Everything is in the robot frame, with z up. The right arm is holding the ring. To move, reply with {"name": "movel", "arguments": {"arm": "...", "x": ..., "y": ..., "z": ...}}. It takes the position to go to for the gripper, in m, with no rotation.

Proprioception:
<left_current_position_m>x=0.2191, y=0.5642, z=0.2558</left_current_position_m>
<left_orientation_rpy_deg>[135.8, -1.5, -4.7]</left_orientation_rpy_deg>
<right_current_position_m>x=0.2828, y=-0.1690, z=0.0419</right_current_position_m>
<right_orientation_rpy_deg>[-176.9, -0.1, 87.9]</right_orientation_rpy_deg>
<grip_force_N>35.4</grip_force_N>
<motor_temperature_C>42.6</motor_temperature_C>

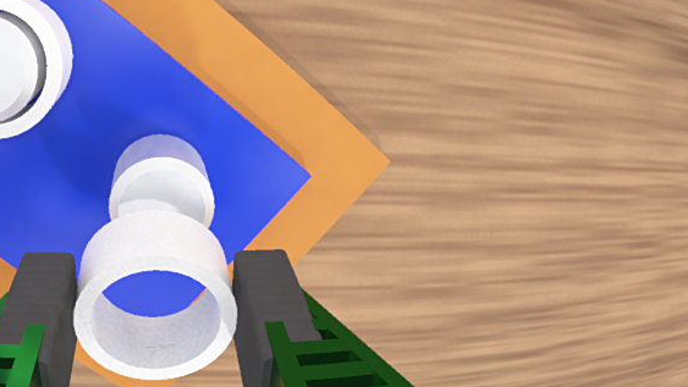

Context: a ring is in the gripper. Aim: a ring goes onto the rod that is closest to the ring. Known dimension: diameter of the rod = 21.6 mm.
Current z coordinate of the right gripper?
0.0419 m
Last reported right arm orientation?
[-176.9, -0.1, 87.9]
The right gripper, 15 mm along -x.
{"name": "movel", "arguments": {"arm": "right", "x": 0.2678, "y": -0.1690, "z": 0.0419}}
